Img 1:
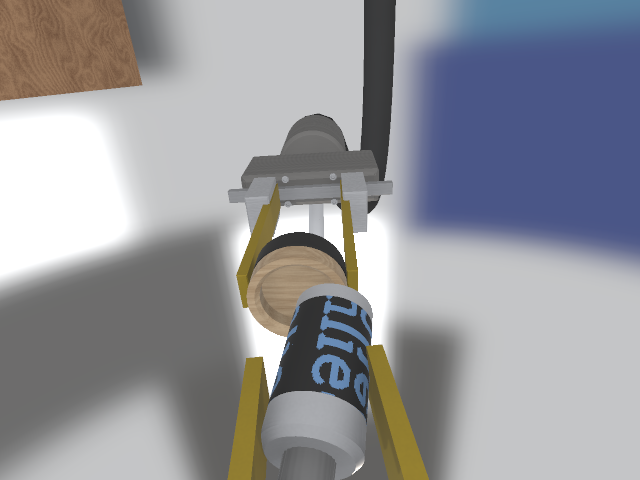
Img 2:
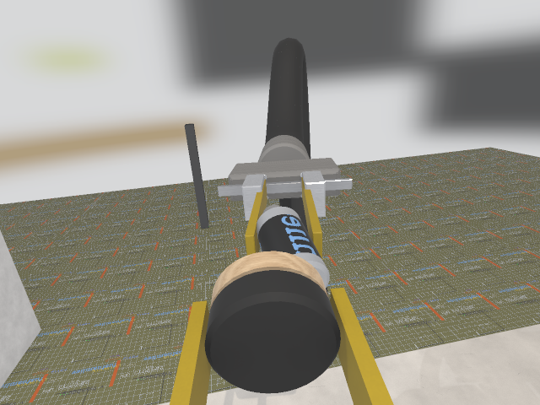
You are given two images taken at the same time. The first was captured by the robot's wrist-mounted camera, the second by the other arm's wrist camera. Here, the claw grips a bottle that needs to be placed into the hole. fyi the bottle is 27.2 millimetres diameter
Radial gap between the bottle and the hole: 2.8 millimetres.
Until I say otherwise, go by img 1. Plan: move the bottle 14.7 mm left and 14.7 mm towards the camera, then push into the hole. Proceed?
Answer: Not yet. That move goes the wrong way. Swing the bottle's rear end 7° right and 8° towards the camera, pivoting on its leading end. Move the bottle 14.7 mm left and 14.7 mm away from the camera. Then slide it straight in.
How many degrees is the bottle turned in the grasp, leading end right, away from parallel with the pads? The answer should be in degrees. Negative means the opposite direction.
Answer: 14
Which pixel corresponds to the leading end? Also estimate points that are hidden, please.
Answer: [334, 307]
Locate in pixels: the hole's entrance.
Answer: [297, 300]
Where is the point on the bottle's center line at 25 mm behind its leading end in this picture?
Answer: [324, 367]
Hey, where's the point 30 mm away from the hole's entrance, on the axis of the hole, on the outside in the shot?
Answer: [291, 352]
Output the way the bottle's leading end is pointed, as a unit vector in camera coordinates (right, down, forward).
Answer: [0.15, -0.60, 0.79]
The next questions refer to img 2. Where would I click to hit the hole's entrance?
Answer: [269, 299]
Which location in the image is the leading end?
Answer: [303, 286]
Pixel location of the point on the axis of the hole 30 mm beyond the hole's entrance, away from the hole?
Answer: [265, 256]
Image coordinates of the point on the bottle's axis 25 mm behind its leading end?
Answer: [289, 252]
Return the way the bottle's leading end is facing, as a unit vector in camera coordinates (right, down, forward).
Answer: [0.21, 0.51, -0.84]
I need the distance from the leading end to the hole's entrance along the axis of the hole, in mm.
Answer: 21.8
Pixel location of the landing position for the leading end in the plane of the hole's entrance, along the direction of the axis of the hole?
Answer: [311, 321]
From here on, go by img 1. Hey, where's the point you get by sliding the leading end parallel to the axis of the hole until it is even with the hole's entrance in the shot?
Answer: [334, 273]
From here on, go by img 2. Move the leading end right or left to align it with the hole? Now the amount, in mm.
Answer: 15.0 mm left
